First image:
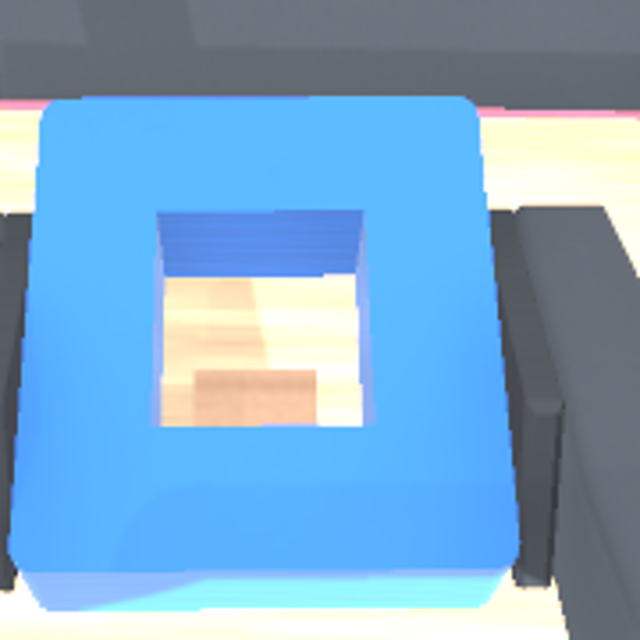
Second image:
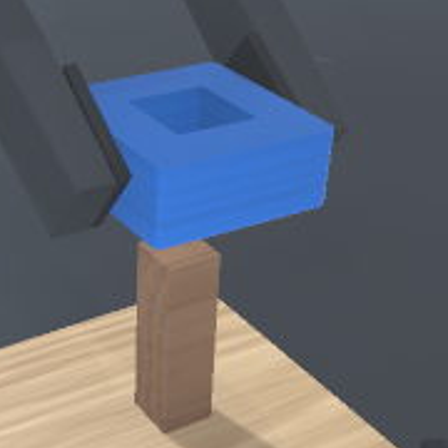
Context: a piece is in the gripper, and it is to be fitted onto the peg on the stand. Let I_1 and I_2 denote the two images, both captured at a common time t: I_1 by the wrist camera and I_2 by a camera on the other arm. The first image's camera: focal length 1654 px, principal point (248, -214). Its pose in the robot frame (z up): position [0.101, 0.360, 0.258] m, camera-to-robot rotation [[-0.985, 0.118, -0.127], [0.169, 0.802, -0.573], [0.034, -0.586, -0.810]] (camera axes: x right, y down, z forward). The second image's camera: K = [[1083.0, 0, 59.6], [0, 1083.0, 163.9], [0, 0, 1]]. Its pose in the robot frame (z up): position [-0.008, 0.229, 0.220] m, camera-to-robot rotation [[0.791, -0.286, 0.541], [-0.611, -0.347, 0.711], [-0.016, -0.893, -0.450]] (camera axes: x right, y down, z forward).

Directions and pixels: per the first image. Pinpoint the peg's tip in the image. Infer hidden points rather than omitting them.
(255, 432)
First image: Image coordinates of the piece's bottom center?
(261, 373)
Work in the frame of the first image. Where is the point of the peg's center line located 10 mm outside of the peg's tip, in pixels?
(261, 392)
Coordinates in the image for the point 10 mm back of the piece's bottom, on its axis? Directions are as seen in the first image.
(261, 324)
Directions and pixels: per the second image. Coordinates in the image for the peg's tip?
(178, 248)
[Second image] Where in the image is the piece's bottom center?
(185, 184)
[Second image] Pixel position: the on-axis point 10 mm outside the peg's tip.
(181, 189)
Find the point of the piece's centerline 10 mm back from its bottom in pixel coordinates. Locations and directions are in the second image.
(189, 121)
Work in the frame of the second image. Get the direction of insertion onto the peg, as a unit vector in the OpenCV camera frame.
[0.02, 0.89, 0.45]
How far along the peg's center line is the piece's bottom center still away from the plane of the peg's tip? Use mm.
11.2 mm
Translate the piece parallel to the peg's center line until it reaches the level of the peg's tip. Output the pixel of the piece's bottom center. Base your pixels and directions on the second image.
(182, 251)
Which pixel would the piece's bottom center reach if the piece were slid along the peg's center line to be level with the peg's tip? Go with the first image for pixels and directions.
(254, 419)
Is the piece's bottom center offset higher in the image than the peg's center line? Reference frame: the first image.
Yes
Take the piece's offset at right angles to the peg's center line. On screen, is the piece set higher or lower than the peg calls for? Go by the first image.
higher
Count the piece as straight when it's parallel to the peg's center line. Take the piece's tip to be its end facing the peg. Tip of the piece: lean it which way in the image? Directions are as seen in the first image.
Left
